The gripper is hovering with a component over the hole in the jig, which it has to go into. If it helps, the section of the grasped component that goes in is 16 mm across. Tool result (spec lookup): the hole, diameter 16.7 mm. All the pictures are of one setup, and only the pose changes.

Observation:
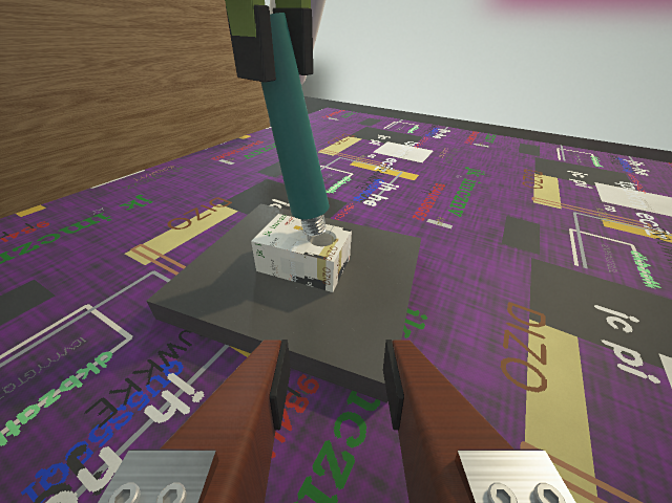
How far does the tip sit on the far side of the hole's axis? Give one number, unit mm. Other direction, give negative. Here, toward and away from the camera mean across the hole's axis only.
5.2
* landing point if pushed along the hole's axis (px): (315, 233)
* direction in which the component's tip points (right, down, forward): [0.15, 0.80, 0.59]

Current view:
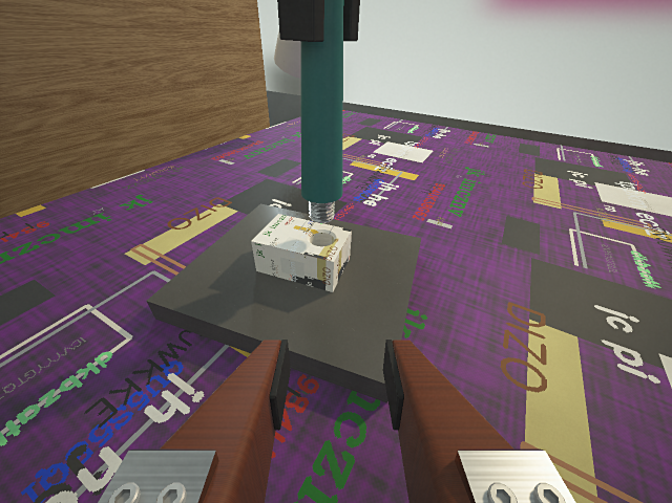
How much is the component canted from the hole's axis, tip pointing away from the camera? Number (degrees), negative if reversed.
0
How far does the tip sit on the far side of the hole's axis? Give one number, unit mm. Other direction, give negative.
0.0
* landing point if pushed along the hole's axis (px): (321, 237)
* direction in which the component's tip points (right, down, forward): [-0.03, 0.81, 0.59]

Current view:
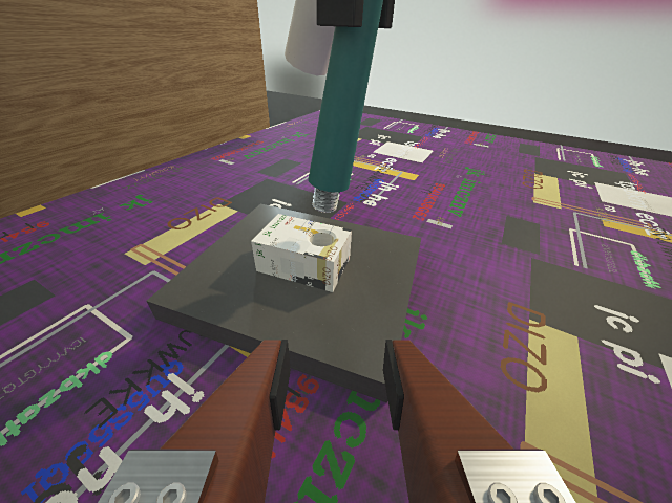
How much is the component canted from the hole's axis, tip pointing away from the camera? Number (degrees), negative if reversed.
0
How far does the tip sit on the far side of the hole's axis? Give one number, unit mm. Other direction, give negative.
2.4
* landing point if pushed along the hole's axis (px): (324, 235)
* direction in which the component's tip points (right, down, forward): [-0.18, 0.80, 0.57]
